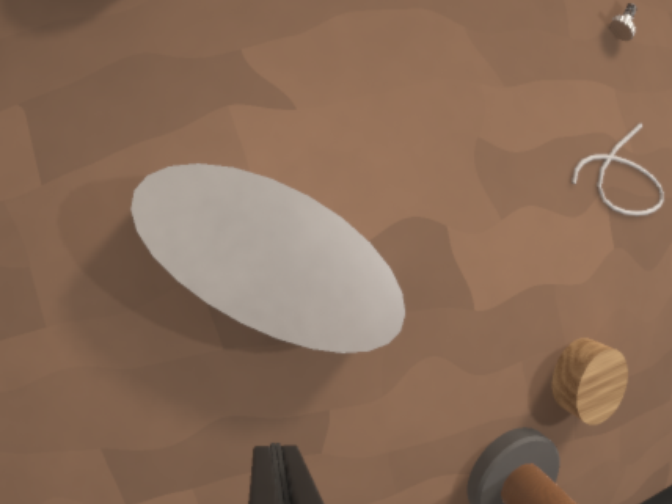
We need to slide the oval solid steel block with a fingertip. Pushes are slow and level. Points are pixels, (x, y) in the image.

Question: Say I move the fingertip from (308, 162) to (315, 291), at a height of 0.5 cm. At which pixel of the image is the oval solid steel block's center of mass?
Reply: (271, 257)

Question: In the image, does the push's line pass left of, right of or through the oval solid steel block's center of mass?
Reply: Right of it

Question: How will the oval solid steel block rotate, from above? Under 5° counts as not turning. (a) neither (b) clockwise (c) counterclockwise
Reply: b
